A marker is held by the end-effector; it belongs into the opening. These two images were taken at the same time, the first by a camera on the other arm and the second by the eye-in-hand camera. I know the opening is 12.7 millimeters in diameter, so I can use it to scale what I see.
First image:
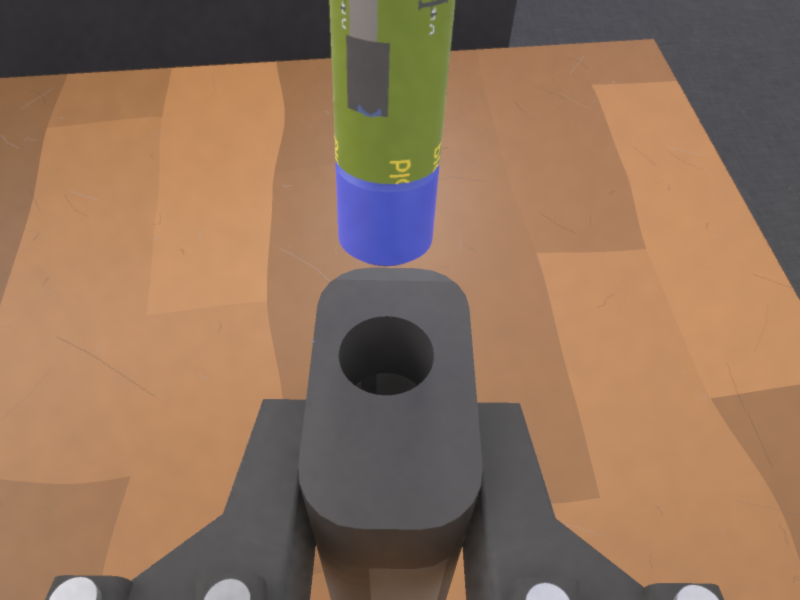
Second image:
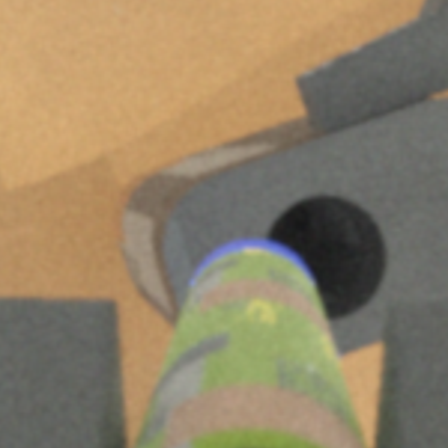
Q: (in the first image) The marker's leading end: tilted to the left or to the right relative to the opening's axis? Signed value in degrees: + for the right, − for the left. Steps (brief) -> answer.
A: Leading end at (385, 241)
20 mm back along its center line: (389, 91)
If it were straight, that would be at (385, 104)
The difference has a component of 4.2 px to the right
At about 9.53 px/mm, that's 4.2 / 9.53 = 0.4 mm
Its rear end leans asin(0.4 / 20) = 1° that way, so its leading end points to the left
Final answer: -1
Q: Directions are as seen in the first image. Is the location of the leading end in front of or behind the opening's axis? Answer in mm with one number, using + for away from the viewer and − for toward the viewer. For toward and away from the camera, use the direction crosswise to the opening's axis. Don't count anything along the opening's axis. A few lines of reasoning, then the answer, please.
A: Leading end at (385, 241), opening at (386, 353)
Gap along the axis ≈ 11.5 mm
Pushed straight in, it lands at (385, 298)
Its miss has a component of 55.7 px away from the viewer
Scale that way ≈ 5.79 px/mm
Offset = 55.7 / 5.79 = 9.6 mm
Final answer: +9.6
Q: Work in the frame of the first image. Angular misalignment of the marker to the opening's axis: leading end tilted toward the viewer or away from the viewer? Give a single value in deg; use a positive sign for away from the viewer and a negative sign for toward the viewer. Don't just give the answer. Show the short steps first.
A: If it were straight, the marker would be seen about 45° from end-on
It's seen about 53° from end-on
Its rear end leans 53 - 45 = 8° away from the viewer, so its leading end points toward the viewer
Final answer: -8
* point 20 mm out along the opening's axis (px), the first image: (386, 249)
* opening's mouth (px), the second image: (325, 257)
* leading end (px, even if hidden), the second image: (252, 302)
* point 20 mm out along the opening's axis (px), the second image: (363, 269)
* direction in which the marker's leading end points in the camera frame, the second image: [-0.02, 0.07, 1.00]
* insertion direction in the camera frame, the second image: [-0.16, 0.10, 0.98]
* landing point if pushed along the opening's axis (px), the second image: (237, 293)
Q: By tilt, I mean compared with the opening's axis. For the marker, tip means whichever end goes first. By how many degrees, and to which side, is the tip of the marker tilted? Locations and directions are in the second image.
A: 8° to the right
